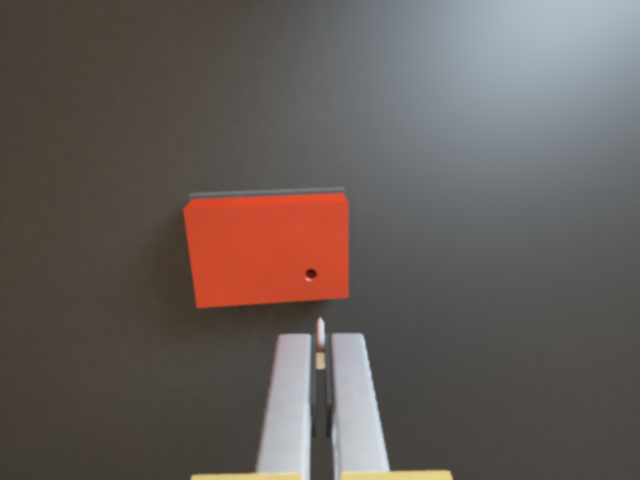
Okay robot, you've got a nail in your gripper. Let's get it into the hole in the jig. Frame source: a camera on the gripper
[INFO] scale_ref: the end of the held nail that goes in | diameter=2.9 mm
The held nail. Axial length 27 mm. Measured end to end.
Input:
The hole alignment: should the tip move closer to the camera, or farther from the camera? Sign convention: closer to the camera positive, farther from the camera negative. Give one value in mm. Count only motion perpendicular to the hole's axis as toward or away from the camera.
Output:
4.5
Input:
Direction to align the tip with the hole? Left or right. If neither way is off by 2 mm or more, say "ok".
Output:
ok
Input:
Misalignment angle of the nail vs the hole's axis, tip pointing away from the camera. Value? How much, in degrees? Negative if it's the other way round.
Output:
0
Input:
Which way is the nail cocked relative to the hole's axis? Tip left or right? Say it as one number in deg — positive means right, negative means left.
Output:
6
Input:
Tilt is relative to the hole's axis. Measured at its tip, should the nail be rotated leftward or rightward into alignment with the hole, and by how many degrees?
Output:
Leftward, 6°
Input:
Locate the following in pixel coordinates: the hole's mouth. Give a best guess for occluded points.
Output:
(310, 274)
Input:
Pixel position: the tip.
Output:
(320, 317)
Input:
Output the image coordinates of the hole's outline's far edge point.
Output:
(311, 279)
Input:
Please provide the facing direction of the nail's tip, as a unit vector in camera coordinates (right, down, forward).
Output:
[-0.02, -0.33, 0.94]
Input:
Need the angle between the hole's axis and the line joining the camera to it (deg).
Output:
24
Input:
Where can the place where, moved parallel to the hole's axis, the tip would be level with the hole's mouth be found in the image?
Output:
(313, 283)
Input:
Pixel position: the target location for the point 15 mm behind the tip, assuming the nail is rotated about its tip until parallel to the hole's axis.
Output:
(324, 339)
